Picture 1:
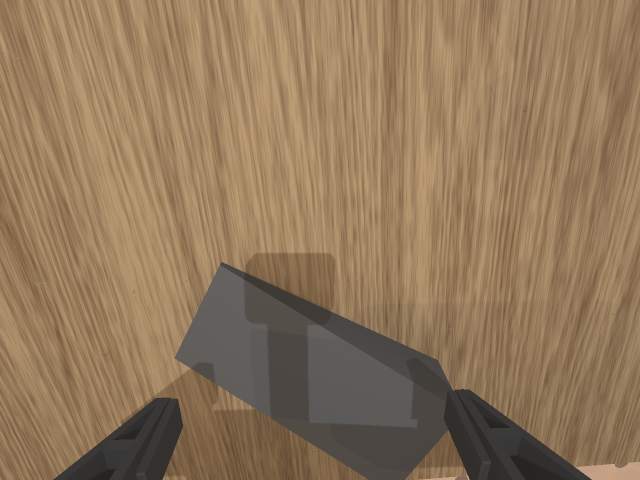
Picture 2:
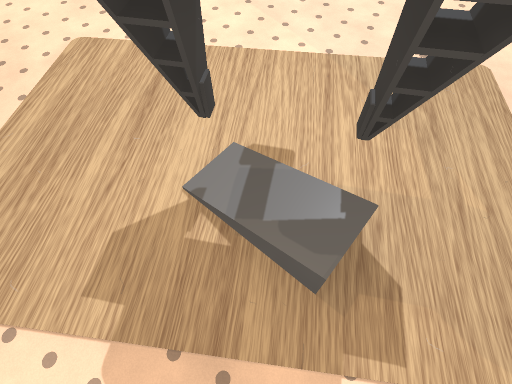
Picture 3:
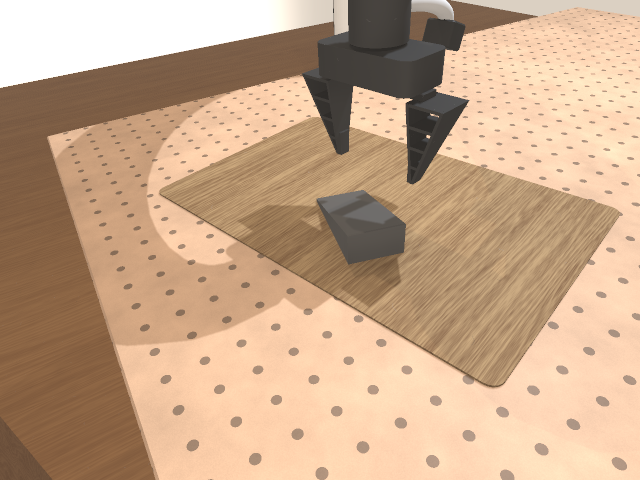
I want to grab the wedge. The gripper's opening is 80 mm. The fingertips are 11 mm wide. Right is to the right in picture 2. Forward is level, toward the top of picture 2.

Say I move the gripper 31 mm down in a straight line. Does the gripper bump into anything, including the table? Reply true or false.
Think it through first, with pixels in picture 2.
Path of the gripper's tip: (282, 121) to (279, 156)
Height above the table: 55 mm to 24 mm
Nothing is in the way.
Answer: false
